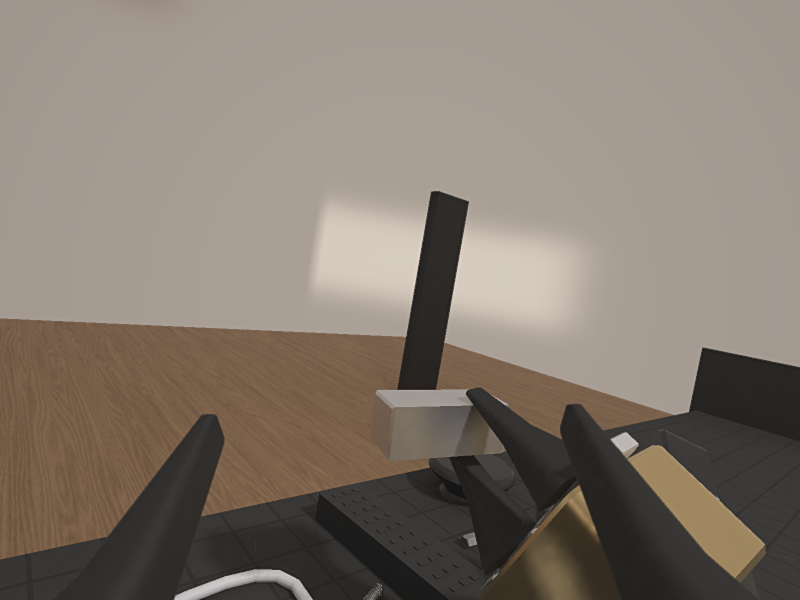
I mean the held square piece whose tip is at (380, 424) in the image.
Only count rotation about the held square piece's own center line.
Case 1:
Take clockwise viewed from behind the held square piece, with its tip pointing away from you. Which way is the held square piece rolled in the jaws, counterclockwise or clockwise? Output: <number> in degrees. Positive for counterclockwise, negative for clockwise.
-31
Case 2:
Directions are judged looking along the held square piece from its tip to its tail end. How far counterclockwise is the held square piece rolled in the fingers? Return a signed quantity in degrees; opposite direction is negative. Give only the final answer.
31
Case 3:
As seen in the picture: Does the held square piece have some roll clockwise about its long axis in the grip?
no
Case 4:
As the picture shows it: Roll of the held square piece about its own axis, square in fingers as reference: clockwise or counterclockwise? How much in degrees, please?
counterclockwise, 31 degrees
